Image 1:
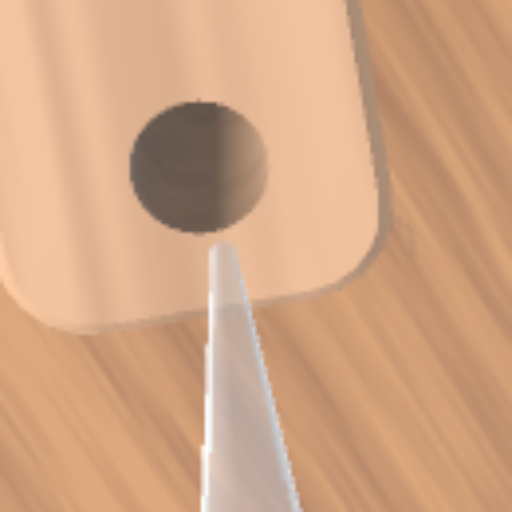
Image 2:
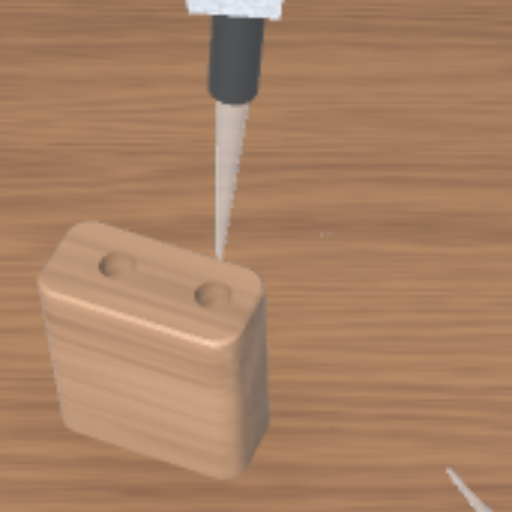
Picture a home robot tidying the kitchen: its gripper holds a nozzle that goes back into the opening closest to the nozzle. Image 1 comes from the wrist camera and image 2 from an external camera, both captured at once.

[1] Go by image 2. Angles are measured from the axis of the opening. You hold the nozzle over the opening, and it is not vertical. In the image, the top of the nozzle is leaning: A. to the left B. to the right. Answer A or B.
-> B

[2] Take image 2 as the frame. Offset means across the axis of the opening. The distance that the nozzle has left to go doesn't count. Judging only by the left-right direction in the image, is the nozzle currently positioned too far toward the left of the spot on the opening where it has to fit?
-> No

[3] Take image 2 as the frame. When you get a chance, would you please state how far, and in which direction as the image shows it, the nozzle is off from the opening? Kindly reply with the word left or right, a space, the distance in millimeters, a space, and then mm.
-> right 2 mm
